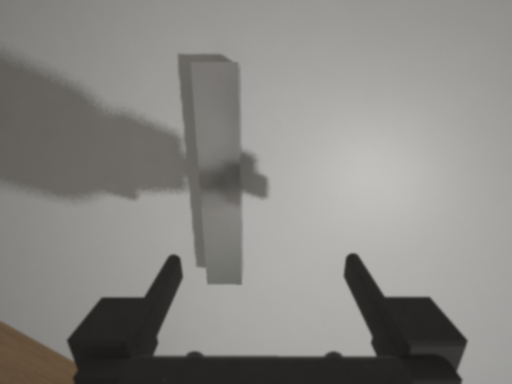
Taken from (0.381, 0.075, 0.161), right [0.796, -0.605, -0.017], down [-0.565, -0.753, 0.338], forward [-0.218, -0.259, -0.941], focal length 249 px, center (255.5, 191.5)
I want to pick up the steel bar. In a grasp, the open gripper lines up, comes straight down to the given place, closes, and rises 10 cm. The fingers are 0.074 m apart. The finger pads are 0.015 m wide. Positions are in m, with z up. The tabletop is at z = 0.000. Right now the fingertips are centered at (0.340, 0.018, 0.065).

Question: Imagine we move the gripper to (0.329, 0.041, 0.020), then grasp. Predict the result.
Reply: The fingers miss it, and close on air.

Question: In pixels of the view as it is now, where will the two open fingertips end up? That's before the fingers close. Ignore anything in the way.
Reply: (165, 204) and (285, 203)

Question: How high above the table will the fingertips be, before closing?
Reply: 0.020 m

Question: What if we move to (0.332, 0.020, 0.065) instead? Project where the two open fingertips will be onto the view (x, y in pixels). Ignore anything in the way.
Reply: (166, 272) and (326, 271)

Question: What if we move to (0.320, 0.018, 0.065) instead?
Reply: (152, 287) and (308, 286)

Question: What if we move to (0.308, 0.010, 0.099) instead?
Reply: (107, 379) and (307, 380)

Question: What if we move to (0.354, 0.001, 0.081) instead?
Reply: (224, 301) and (409, 301)

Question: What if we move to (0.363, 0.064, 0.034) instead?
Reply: (172, 144) and (318, 142)

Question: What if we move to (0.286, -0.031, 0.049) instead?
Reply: (180, 347) and (299, 347)

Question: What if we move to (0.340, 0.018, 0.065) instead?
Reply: (182, 266) and (343, 265)

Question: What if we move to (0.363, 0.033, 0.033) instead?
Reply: (211, 191) and (348, 189)
